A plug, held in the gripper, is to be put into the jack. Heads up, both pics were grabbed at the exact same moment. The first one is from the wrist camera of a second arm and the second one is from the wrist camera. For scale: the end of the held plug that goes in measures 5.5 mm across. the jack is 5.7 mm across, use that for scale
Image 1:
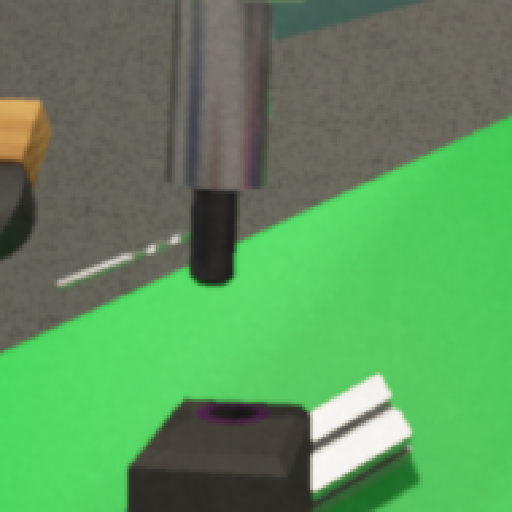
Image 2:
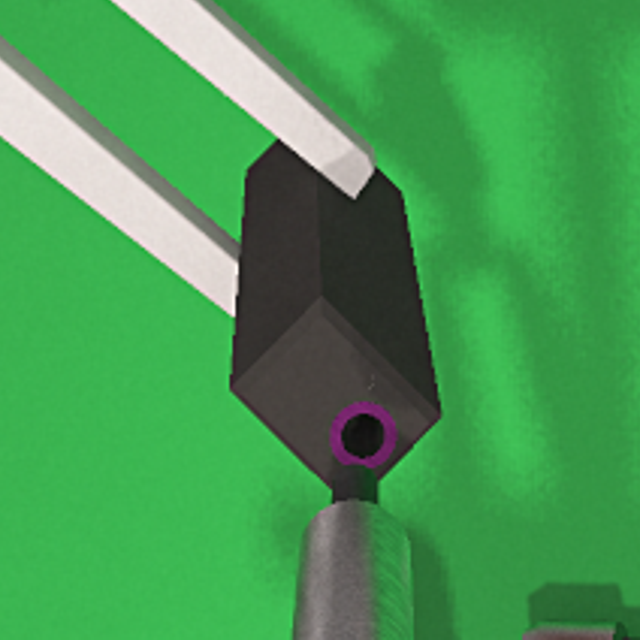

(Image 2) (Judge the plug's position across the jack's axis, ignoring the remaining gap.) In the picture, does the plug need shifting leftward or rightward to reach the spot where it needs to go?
It needs shifting rightward.
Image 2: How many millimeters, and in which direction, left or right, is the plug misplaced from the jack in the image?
1.4 mm, left
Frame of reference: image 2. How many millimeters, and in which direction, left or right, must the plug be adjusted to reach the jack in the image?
1.4 mm, right
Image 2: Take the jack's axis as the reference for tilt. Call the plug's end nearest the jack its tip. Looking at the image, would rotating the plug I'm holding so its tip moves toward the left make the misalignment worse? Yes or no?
No
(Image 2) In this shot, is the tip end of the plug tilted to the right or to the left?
It's tilted to the right.
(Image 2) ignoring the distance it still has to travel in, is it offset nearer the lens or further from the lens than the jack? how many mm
nearer the lens, 4.7 mm
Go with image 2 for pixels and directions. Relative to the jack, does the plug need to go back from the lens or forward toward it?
Back from the lens, 4.7 mm.
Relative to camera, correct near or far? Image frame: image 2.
Far
